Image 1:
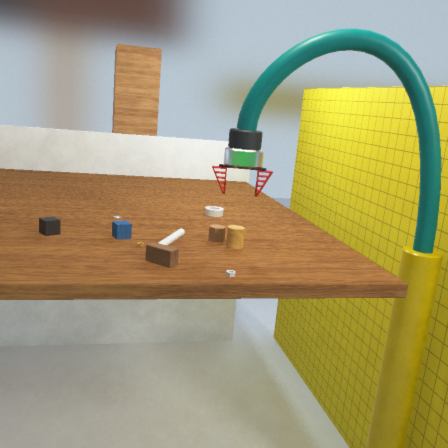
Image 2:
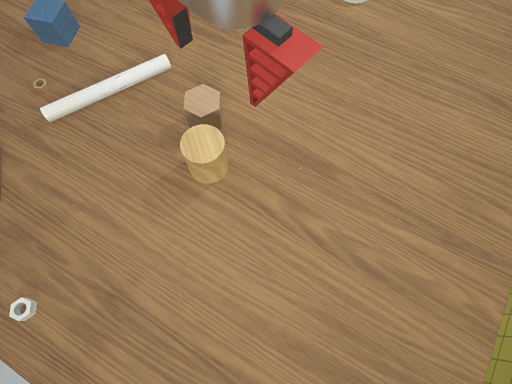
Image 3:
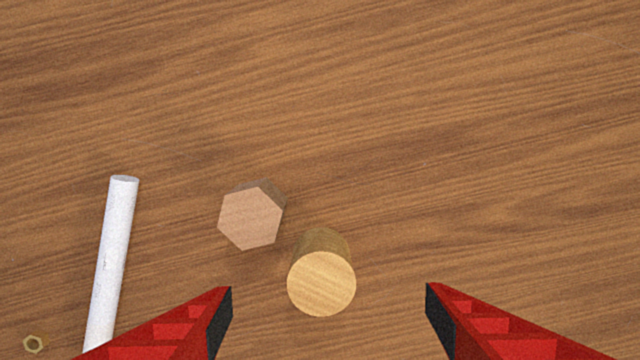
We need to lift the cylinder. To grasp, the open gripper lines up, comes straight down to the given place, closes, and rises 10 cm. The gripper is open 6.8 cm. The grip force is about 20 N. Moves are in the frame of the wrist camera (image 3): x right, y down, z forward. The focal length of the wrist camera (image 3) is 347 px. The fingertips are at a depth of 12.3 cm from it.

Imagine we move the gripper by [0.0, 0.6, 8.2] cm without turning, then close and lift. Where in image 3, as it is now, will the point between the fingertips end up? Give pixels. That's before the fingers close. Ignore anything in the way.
[324, 262]

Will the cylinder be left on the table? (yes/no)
no

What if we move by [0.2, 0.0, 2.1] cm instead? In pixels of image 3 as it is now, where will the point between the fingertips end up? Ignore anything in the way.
[331, 282]

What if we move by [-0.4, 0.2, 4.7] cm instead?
[319, 270]
